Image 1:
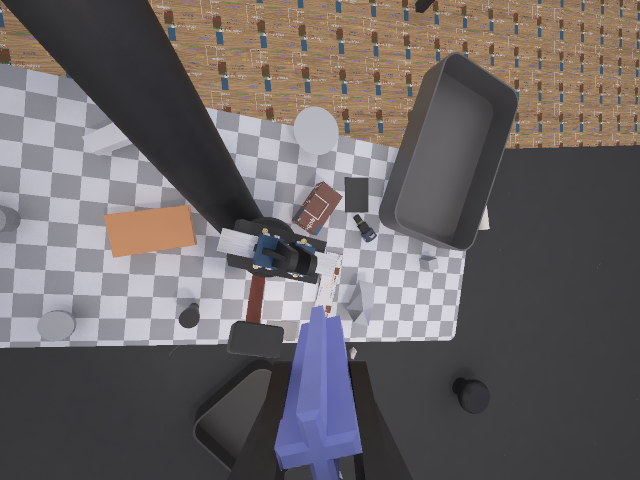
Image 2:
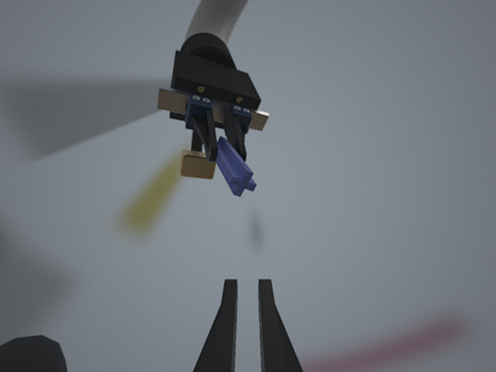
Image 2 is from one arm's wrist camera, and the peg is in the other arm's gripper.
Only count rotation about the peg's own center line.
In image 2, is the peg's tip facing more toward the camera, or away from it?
toward
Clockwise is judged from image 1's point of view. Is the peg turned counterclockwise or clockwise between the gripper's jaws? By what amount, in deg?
counterclockwise, 13.8°
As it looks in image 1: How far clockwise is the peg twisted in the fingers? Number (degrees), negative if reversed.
-13.8
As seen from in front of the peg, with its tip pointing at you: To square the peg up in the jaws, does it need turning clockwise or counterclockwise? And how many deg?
counterclockwise, 13.8°
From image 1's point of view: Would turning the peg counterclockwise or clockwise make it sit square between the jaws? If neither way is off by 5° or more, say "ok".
clockwise
